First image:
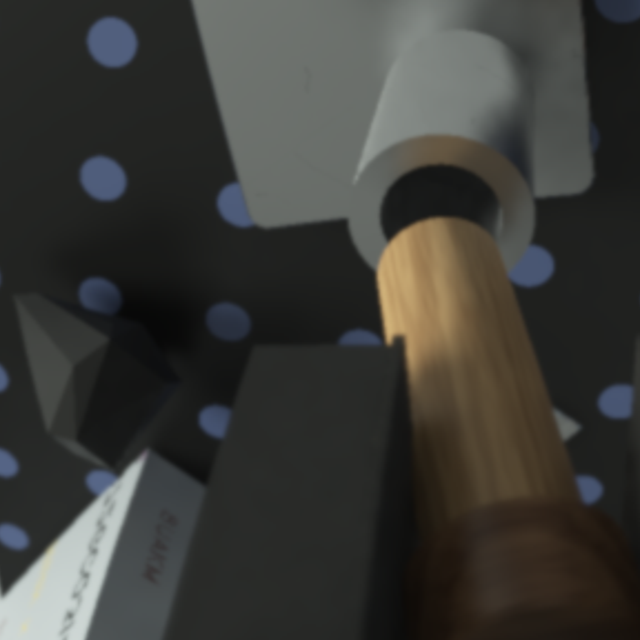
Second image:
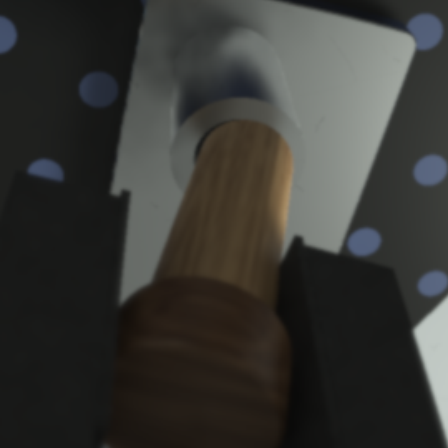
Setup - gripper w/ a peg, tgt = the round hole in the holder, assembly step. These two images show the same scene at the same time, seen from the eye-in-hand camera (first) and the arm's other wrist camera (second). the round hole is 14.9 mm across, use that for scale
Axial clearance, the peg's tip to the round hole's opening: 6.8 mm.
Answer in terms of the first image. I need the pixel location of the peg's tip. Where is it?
(440, 272)
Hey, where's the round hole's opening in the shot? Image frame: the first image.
(440, 218)
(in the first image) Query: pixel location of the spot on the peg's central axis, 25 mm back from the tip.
(474, 411)
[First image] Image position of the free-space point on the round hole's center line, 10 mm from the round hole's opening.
(434, 263)
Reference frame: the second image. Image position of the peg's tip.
(246, 162)
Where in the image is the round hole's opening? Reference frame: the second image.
(238, 159)
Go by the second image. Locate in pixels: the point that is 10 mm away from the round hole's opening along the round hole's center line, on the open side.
(242, 190)
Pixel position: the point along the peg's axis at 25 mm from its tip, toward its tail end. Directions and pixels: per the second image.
(225, 246)
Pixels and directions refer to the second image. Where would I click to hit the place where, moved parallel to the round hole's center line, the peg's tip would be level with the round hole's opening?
(243, 142)
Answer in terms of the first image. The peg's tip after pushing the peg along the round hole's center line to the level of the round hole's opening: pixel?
(444, 241)
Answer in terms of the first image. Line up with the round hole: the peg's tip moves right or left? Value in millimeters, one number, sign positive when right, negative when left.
-1
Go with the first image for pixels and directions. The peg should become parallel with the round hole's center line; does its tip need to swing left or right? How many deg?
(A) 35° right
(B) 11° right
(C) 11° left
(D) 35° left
B
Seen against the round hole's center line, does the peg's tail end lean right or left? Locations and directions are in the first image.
Right
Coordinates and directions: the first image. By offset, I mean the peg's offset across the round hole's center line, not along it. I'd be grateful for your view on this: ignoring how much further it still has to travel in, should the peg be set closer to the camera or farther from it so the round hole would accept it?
closer
